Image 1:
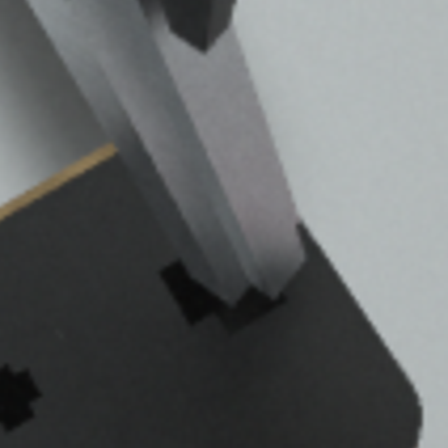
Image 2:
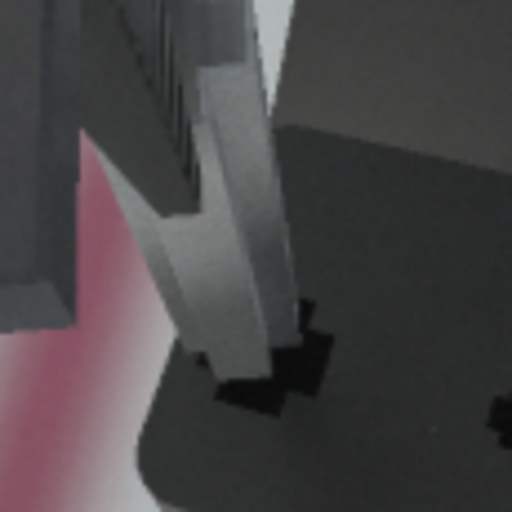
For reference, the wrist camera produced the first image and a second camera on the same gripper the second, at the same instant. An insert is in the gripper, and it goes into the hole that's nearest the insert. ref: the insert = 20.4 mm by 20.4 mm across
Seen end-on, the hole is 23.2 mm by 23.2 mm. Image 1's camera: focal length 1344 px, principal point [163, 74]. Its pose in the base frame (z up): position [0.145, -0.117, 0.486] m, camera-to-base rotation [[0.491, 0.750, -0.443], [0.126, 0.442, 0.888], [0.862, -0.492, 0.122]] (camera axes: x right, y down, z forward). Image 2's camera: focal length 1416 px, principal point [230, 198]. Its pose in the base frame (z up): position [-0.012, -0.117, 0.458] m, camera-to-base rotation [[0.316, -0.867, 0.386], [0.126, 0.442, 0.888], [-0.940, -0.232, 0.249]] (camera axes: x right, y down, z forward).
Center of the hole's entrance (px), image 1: [226, 267]
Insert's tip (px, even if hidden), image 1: [246, 249]
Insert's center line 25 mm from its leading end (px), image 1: [222, 197]
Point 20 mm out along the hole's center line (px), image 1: [217, 231]
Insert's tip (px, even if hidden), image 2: [241, 324]
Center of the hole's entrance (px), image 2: [265, 350]
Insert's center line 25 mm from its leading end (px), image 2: [229, 280]
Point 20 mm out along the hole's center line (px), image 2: [253, 309]
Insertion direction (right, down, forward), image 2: [0.13, 0.44, 0.89]
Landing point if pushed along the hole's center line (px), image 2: [246, 337]
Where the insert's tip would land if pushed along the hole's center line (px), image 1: [249, 261]
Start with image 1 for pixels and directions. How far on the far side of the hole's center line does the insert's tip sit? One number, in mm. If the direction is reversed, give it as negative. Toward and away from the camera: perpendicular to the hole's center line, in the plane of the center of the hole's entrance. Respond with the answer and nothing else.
0.0
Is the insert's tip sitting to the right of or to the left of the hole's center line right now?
Right
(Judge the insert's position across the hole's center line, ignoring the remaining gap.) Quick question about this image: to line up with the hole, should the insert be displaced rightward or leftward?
It should be displaced leftward.
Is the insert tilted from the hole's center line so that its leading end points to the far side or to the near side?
Near side
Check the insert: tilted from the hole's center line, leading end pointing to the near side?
Yes
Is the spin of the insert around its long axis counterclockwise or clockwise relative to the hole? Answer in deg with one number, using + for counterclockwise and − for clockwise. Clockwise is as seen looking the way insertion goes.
21
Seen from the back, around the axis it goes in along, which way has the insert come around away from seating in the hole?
Counterclockwise
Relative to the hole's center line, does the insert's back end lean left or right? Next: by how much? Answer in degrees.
Left, 5°
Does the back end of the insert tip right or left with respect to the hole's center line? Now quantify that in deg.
Left, 5°
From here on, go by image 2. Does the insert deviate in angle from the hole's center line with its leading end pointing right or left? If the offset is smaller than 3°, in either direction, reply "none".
none
